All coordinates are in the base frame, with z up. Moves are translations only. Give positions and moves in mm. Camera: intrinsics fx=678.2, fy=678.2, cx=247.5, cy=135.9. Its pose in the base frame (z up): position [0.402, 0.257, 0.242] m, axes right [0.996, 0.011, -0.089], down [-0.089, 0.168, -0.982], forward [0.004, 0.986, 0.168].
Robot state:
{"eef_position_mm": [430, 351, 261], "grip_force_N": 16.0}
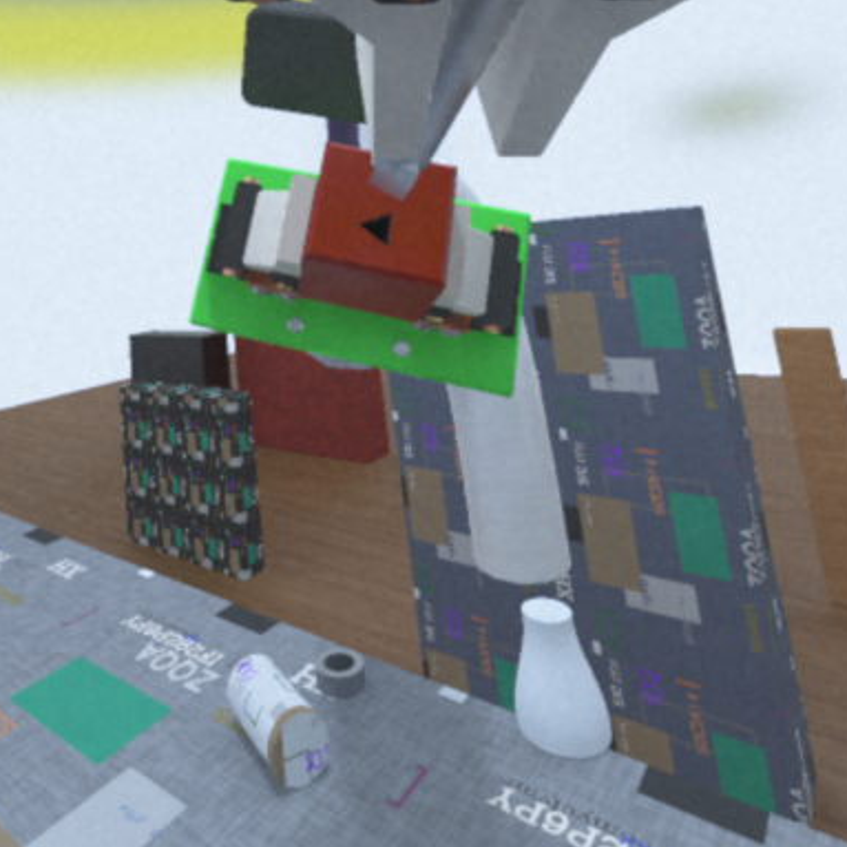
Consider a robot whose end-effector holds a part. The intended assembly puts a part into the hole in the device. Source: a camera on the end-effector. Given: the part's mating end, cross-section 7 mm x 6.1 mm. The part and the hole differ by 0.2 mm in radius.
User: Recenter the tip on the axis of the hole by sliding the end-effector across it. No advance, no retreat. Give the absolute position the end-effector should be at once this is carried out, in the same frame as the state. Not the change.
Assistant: [431, 351, 261]

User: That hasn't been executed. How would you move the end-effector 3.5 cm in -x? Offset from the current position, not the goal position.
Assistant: [-35, 0, 0]
